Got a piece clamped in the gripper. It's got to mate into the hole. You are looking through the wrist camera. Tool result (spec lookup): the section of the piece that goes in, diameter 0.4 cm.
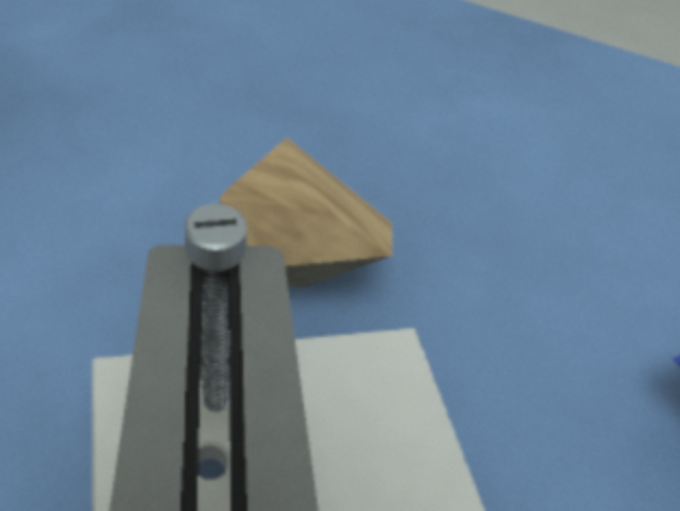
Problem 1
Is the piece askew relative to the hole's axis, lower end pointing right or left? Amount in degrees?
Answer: 0°
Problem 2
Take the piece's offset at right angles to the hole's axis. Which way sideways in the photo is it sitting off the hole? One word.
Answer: right
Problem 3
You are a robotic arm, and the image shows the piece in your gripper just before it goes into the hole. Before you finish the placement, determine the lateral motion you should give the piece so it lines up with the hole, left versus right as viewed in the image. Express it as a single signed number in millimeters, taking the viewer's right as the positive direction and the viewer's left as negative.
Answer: -0.8 mm
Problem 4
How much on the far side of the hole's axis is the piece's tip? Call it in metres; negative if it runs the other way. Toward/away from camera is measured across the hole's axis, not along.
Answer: 0.0036
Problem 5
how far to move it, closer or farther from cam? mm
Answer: closer, 3.6 mm
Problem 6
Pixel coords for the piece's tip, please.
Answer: [215, 400]
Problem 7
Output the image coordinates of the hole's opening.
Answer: [209, 460]
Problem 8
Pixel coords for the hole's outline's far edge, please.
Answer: [209, 443]
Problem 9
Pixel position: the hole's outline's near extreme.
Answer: [209, 477]
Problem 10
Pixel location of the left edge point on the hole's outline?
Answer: [191, 459]
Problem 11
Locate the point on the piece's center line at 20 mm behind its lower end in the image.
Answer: [215, 302]
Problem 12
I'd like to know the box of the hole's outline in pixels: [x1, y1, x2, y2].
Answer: [191, 443, 227, 477]
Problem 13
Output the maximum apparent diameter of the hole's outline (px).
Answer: 36
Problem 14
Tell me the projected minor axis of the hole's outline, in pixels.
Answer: 34
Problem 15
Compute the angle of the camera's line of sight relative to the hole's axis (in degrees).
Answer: 32
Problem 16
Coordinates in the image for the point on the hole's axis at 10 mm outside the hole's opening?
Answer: [209, 416]
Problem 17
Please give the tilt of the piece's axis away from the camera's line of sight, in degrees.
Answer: 35
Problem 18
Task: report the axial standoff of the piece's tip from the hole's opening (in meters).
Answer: 0.0083
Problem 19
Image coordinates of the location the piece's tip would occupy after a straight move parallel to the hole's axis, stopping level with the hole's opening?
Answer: [215, 436]
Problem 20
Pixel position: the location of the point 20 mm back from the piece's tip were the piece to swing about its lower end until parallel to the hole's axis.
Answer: [216, 302]
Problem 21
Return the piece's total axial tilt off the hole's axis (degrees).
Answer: 0
